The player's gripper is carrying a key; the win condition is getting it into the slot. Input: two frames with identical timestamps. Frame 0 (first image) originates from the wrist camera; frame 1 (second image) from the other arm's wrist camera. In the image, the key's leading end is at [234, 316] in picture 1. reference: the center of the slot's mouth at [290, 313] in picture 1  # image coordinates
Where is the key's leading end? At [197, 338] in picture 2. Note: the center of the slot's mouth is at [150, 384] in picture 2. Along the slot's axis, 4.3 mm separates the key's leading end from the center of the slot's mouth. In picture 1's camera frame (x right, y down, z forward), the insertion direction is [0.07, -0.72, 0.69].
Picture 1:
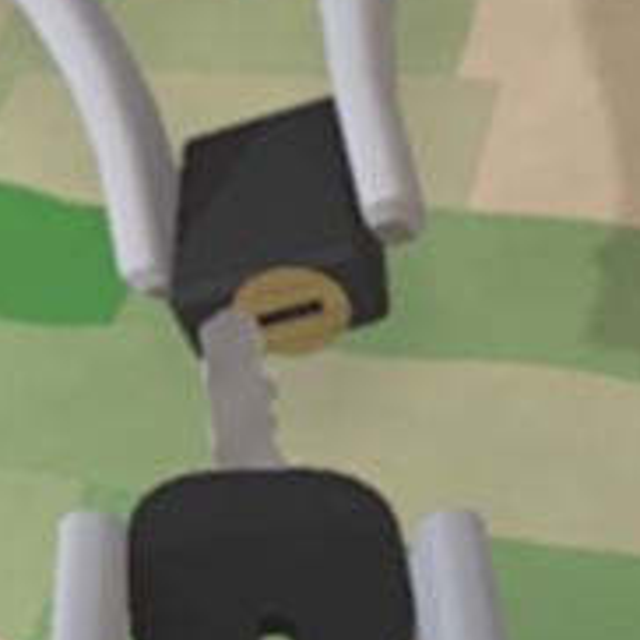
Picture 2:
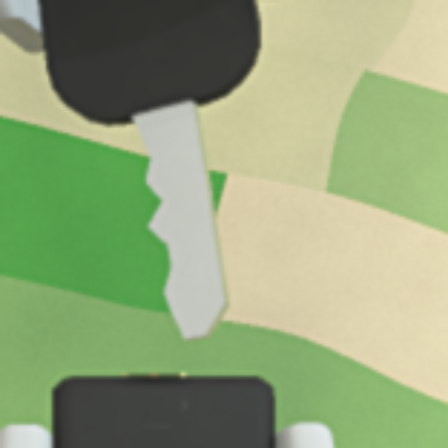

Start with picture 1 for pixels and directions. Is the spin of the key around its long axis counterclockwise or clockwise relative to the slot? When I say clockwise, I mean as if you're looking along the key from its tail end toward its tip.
Clockwise
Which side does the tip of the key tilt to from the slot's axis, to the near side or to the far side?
Far side
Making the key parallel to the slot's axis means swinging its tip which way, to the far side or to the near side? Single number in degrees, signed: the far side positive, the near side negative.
-5
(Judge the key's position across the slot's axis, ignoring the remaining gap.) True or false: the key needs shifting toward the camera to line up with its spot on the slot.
False
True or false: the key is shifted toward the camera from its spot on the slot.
True
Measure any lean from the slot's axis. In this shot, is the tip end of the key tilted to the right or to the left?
It's tilted to the left.
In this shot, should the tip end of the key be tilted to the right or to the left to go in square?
It should be tilted to the right.
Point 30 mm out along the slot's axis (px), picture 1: [291, 510]
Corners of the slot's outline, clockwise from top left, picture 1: [254, 315], [320, 297], [326, 311], [261, 328]
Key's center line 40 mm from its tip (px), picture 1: [268, 578]
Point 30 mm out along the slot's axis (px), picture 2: [147, 137]
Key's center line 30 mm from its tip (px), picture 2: [158, 85]
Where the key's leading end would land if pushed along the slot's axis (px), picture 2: [198, 376]
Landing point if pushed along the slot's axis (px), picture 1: [235, 291]
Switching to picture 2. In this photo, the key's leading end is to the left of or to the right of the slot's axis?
Right
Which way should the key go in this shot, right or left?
It should go left.
